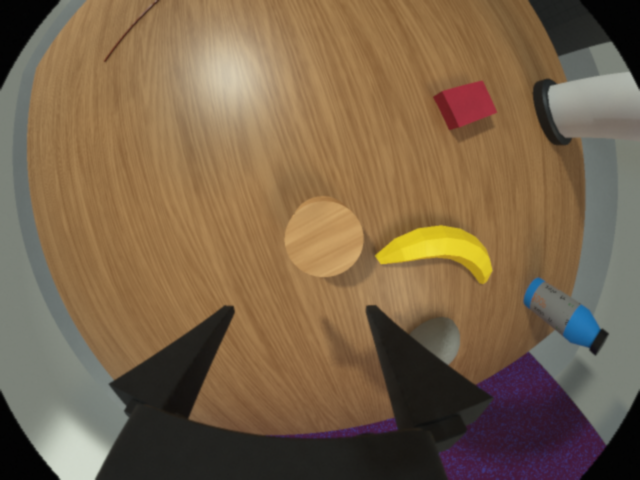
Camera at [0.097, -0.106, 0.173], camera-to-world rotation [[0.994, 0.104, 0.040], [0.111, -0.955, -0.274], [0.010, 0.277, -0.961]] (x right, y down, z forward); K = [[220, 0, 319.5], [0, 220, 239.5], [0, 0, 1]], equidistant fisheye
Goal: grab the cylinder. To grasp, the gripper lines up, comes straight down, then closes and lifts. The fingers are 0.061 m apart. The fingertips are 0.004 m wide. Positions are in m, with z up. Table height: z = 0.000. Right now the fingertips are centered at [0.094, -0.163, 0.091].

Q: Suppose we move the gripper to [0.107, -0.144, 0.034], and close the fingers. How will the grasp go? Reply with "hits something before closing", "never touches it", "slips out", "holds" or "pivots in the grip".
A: holds

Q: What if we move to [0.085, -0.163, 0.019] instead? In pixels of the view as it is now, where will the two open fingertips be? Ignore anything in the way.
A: [254, 254] and [334, 253]

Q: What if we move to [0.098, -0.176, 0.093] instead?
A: [242, 333] and [368, 332]

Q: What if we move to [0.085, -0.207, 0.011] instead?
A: [257, 298] and [326, 298]

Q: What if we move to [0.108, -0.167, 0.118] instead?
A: [247, 359] and [408, 354]
